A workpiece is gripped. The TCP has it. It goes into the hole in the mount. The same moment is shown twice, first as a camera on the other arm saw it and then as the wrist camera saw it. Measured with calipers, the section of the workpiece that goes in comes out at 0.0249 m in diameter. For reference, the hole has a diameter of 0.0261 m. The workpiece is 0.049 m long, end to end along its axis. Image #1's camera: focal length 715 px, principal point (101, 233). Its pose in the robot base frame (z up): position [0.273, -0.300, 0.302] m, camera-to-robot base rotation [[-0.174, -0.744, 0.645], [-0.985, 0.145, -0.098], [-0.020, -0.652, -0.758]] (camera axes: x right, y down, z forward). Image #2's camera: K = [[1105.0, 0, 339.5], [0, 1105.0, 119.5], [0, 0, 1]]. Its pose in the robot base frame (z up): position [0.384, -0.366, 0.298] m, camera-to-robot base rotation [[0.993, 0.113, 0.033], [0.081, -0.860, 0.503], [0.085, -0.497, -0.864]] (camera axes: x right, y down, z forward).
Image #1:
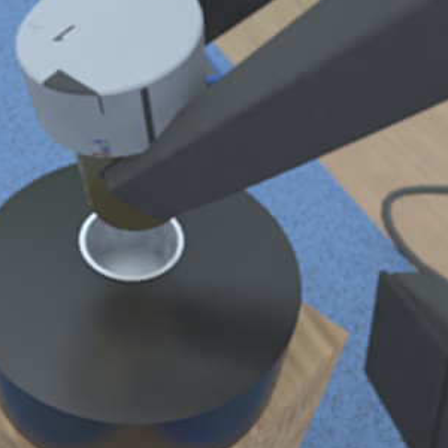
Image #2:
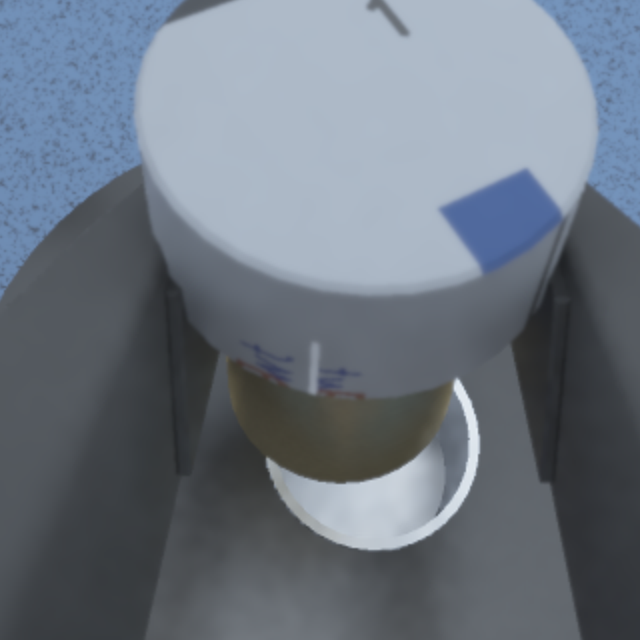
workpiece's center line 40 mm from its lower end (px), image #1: (114, 62)
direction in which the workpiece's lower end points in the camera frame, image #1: [0.16, 0.58, 0.80]
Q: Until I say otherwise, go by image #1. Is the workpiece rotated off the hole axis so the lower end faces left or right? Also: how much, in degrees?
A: right, 8.1°
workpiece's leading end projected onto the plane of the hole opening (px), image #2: (323, 432)
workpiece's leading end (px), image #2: (340, 374)
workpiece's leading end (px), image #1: (139, 189)
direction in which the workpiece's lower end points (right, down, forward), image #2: [-0.04, 0.63, 0.78]
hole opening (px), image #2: (372, 435)
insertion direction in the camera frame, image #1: [0.02, 0.65, 0.76]
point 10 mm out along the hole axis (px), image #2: (381, 415)
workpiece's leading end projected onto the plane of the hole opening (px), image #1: (137, 256)
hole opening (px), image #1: (131, 238)
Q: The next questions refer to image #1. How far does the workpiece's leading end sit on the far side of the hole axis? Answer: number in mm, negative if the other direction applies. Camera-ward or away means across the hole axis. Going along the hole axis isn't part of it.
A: -6
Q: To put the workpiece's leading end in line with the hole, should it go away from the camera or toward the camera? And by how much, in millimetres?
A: away, 6 mm
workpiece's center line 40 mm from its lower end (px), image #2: (361, 157)
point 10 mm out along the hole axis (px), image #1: (131, 214)
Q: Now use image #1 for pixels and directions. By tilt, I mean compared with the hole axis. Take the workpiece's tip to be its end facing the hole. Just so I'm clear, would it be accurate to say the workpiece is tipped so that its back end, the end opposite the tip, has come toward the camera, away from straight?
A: Yes
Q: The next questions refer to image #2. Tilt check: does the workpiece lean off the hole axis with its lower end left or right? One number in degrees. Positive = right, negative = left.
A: 2.3
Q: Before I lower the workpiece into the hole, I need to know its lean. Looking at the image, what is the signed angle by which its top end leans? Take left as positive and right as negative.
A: 2.3°
